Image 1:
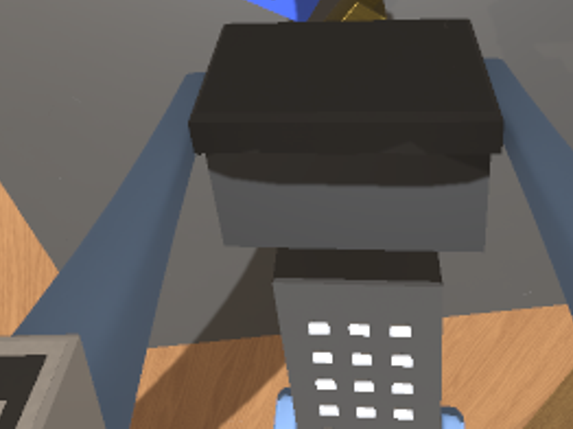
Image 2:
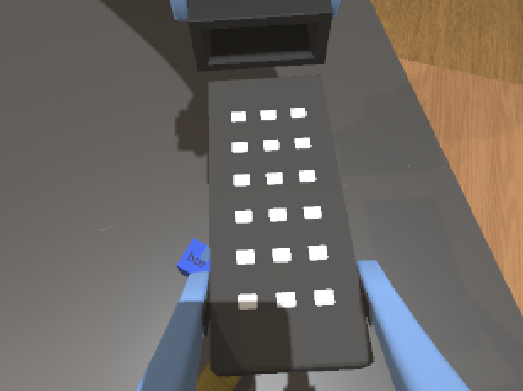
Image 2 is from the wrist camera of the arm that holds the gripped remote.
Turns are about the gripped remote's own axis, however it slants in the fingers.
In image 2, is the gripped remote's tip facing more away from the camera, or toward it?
away
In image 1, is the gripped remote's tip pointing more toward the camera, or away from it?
toward
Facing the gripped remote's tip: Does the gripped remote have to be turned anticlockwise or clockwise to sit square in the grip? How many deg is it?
clockwise, 3°
